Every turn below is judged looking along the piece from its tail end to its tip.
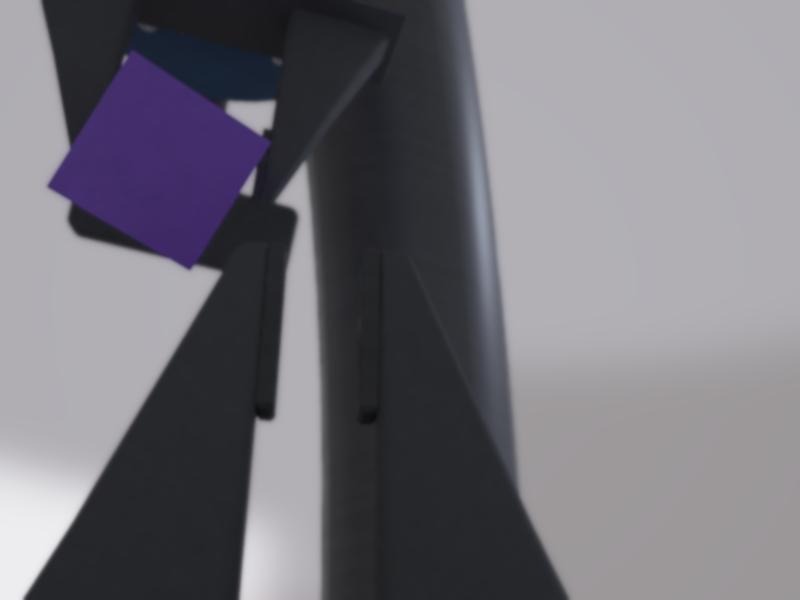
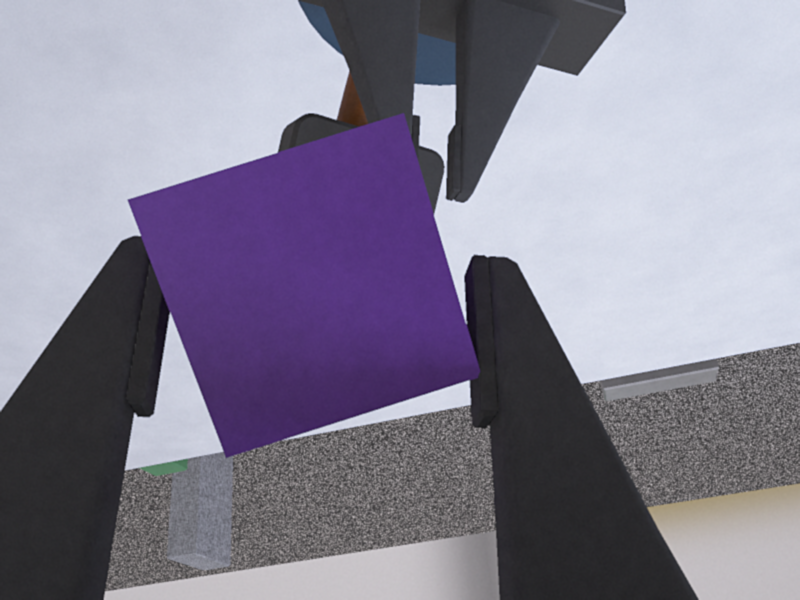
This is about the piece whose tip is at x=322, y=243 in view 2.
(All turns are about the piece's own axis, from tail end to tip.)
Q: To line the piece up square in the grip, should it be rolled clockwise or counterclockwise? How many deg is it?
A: Clockwise, 21°
